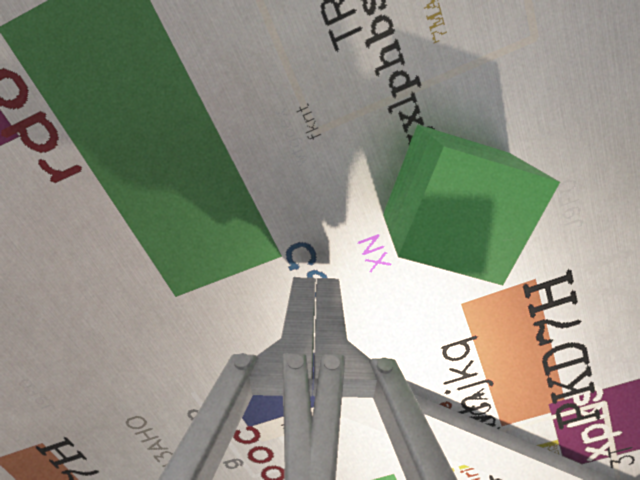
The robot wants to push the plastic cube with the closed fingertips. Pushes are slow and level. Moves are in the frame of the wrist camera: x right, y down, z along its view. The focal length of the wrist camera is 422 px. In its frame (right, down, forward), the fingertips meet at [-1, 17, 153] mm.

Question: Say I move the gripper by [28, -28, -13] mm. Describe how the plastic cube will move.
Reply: It slides, and turns clockwise by about 20° (seen from above).

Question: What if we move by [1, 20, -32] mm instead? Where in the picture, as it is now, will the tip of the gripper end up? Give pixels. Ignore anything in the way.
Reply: [318, 368]

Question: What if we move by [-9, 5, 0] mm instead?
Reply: [290, 299]

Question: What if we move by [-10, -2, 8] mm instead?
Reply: [288, 280]

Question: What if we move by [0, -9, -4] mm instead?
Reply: [315, 261]
